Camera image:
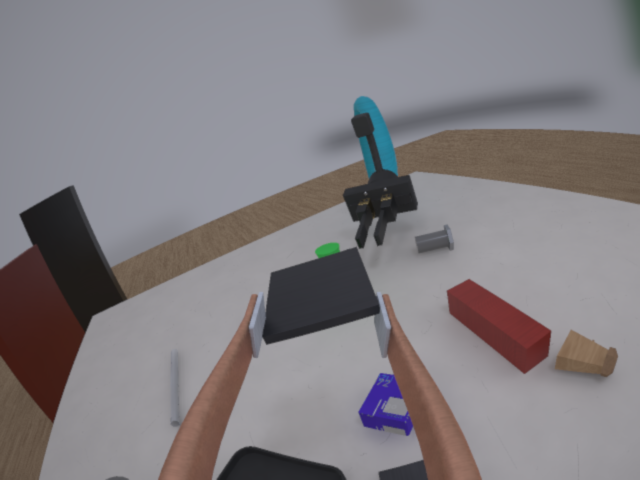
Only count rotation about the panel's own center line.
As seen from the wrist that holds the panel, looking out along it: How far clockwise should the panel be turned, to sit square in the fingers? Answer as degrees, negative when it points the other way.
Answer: 17
